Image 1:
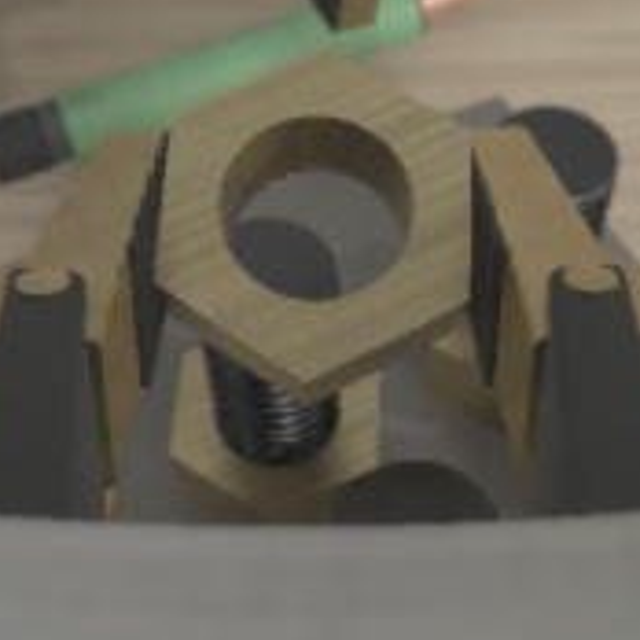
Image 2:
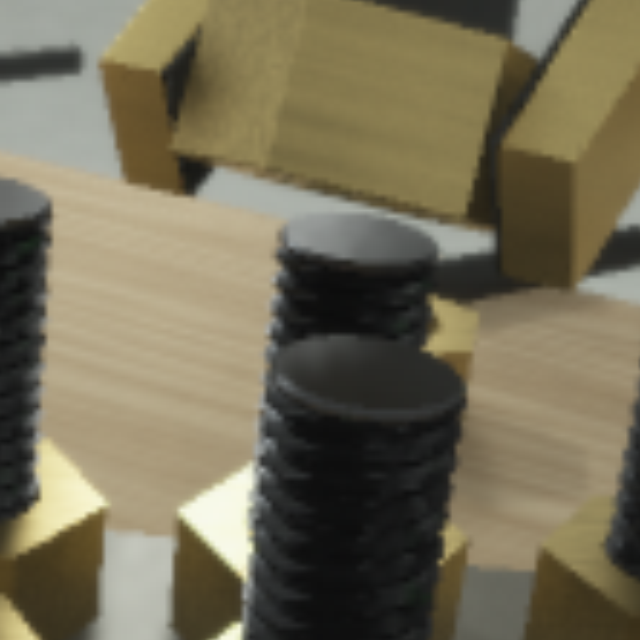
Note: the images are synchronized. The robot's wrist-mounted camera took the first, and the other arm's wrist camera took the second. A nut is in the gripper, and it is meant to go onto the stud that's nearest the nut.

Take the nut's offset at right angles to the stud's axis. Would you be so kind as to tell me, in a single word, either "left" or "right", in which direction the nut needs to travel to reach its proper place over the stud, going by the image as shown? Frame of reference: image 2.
right
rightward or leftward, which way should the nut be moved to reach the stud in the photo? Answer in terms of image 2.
rightward
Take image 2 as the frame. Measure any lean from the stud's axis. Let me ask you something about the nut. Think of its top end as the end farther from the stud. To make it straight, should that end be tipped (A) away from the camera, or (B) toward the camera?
B
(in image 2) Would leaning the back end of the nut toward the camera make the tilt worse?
No
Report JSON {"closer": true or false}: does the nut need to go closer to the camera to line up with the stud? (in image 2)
{"closer": true}
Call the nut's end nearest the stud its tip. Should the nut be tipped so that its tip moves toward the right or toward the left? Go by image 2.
Its tip should move toward the right.
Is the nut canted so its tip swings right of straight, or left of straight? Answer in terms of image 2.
Left
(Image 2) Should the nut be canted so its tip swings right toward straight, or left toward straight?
Right
